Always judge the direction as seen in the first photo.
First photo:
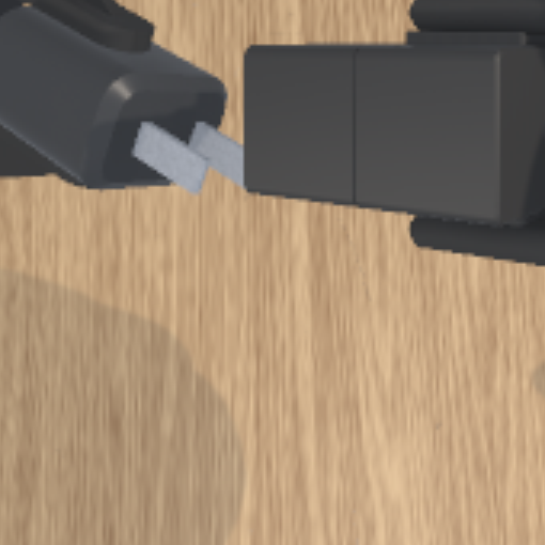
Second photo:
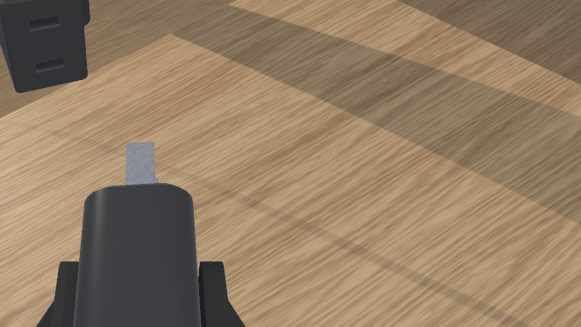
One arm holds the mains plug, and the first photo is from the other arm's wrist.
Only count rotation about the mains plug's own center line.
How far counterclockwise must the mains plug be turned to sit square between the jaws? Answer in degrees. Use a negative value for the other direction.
6
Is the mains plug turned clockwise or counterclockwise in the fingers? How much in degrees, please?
6° clockwise
